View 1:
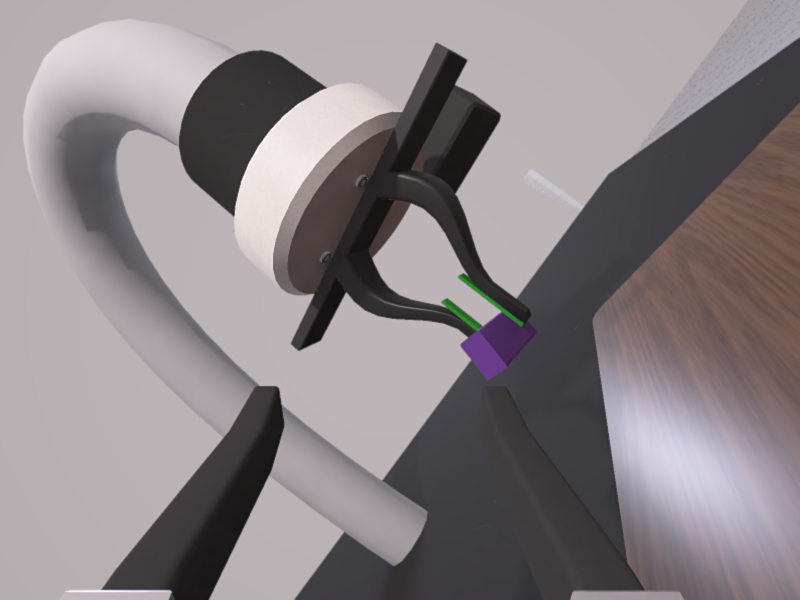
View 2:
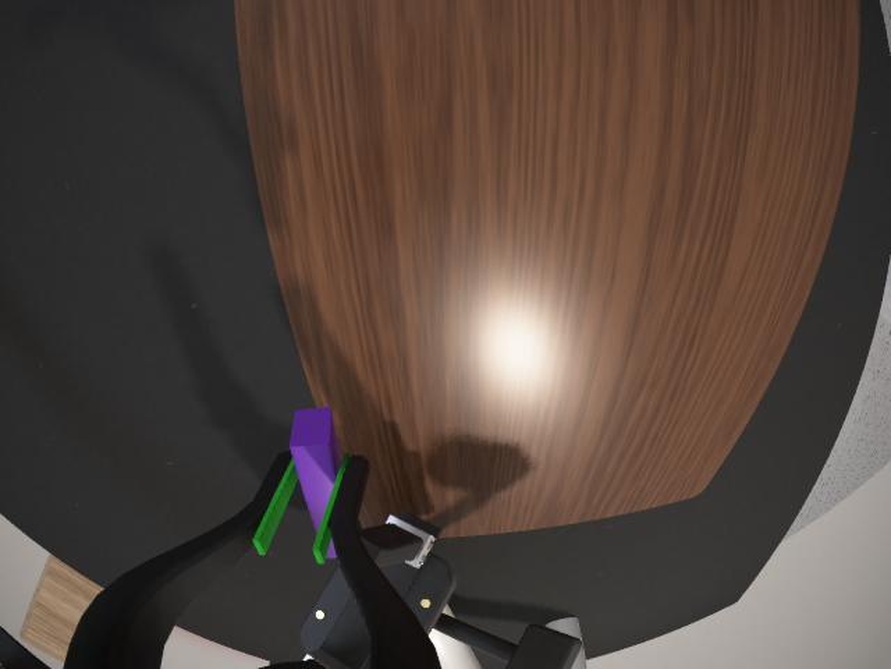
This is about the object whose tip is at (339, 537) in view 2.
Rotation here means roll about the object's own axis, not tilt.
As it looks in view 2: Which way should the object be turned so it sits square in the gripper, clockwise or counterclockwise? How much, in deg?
13.9° clockwise
